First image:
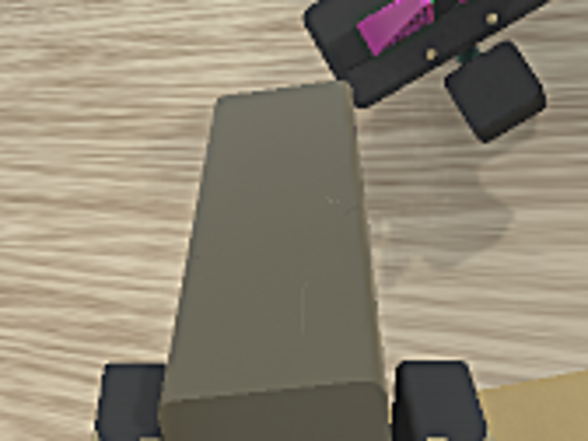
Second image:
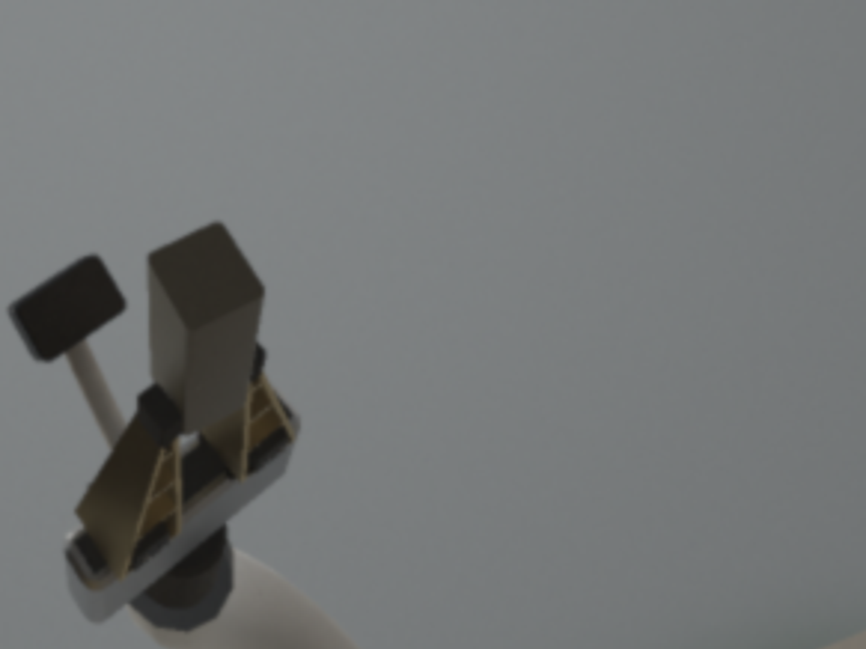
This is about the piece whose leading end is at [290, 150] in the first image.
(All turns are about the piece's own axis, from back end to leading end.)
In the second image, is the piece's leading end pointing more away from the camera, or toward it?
toward
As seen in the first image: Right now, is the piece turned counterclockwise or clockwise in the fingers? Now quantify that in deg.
counterclockwise, 10 degrees
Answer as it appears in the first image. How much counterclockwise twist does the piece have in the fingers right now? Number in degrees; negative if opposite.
10
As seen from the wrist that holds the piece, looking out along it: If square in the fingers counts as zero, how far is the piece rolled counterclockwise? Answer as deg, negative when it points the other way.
10
